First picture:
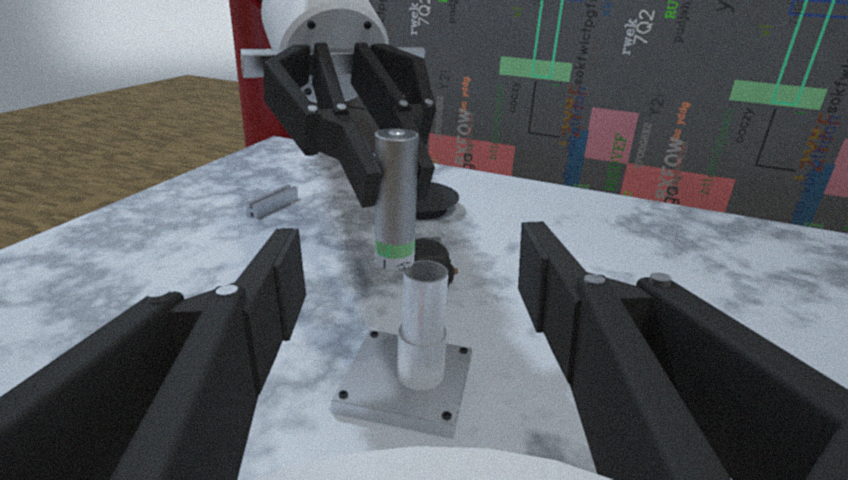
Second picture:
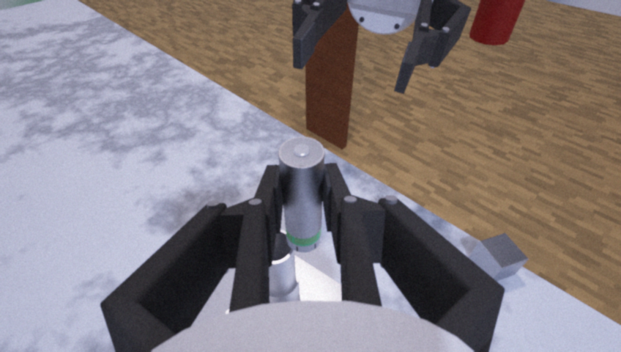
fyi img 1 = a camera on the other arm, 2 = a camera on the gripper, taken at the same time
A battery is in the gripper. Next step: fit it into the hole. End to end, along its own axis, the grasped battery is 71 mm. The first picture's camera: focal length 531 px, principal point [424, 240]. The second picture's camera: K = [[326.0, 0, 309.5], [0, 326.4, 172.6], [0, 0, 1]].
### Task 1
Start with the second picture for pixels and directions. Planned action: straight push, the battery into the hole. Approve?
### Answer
No. Shift the battery 19 mm to the left and 3 mm away from the viewer. Then guide it straight in.
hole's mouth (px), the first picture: [425, 271]
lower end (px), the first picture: [394, 261]
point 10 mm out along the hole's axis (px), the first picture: [426, 255]
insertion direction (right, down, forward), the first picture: [-0.05, 0.89, 0.46]
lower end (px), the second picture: [303, 237]
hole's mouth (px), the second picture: [274, 245]
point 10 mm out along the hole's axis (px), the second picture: [272, 236]
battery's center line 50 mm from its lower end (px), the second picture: [302, 181]
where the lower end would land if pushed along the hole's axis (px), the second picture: [304, 246]
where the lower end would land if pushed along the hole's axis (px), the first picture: [394, 276]

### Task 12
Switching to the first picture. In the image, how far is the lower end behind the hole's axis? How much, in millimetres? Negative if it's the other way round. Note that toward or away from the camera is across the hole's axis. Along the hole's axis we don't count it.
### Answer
-7
